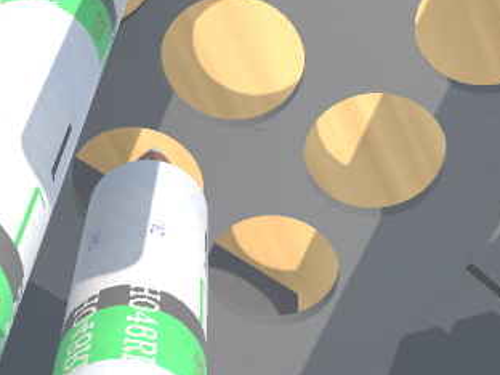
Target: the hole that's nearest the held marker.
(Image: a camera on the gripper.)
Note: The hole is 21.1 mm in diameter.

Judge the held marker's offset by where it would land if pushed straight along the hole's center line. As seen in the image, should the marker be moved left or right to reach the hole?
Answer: Left

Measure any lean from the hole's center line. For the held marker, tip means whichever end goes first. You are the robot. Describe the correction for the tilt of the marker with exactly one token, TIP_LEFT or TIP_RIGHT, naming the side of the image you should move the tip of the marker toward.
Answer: TIP_RIGHT

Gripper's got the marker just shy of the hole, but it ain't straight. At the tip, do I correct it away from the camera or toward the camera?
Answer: Toward

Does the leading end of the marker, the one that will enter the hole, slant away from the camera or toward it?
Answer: away

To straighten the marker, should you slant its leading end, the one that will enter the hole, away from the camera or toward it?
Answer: toward

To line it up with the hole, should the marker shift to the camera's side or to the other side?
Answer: the other side

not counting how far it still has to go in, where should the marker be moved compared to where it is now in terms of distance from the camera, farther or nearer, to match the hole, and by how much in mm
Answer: farther, 8.1 mm

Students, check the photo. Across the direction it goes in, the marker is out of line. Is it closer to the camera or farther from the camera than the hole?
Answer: Closer
